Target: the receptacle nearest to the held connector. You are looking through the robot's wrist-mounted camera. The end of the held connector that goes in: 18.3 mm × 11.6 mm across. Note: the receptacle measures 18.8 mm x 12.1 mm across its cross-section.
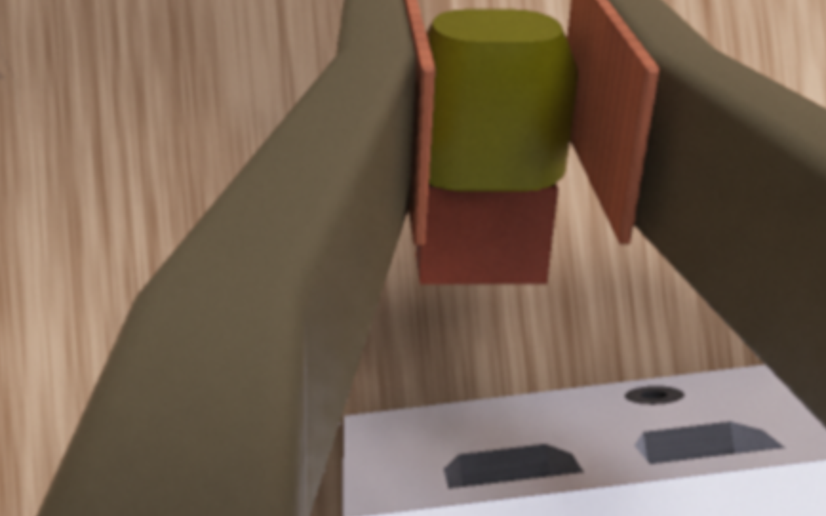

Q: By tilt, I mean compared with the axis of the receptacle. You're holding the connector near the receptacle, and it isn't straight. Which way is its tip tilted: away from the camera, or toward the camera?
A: away
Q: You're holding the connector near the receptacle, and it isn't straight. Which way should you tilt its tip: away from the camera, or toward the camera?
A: toward
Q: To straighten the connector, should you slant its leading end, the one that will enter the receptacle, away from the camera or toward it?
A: toward
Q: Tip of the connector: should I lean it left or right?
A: Right.
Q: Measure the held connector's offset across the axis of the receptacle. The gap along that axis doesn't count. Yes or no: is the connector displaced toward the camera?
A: No
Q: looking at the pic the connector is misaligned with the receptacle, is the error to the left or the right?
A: to the left
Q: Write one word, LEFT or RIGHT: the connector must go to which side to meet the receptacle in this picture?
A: RIGHT
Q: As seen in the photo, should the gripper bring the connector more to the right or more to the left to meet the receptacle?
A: It should bring it more to the right.
